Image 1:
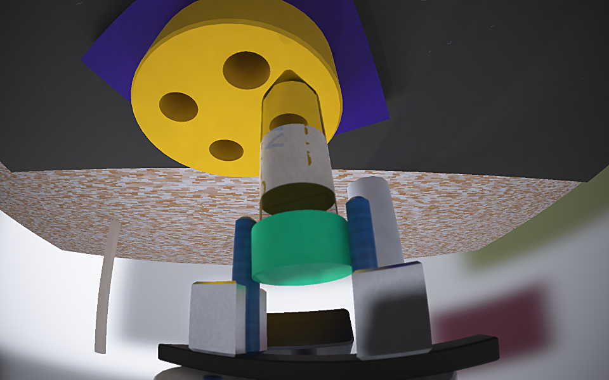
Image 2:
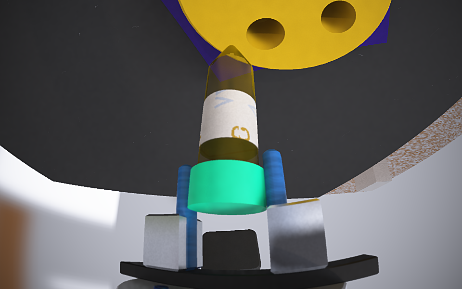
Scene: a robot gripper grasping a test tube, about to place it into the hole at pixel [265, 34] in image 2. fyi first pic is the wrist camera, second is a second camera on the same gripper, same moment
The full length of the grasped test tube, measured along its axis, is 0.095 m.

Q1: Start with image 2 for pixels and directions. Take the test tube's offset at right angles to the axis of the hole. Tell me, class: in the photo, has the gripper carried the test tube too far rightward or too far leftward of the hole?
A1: It has carried it too far leftward.

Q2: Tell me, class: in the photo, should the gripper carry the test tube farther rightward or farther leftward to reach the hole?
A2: It should carry it farther rightward.

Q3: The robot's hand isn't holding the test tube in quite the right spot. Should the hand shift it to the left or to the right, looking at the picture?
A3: It should shift it to the right.

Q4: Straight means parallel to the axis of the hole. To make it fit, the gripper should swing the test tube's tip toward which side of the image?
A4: Left

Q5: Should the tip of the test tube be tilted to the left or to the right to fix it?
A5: The tip should be tilted to the left.
